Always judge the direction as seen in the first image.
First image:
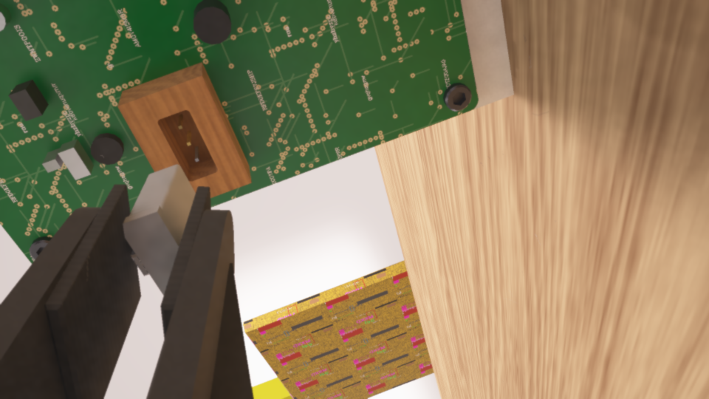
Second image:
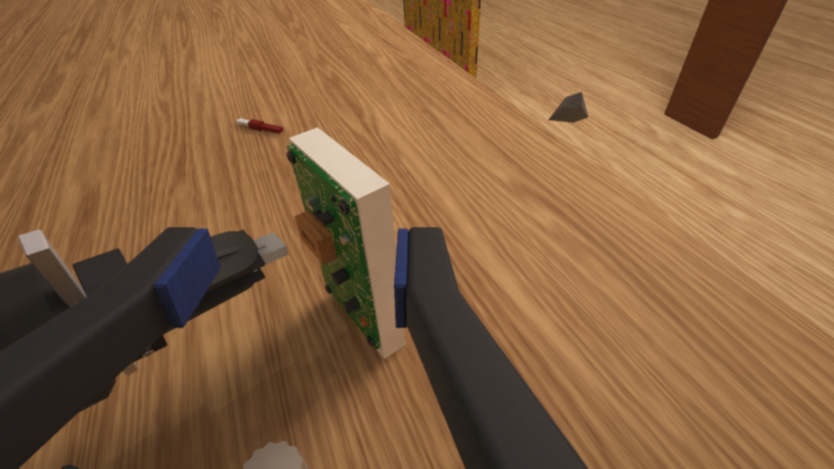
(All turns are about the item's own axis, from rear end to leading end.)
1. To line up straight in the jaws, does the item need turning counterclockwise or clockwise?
clockwise
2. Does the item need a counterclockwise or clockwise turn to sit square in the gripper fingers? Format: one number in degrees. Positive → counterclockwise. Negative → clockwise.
-23
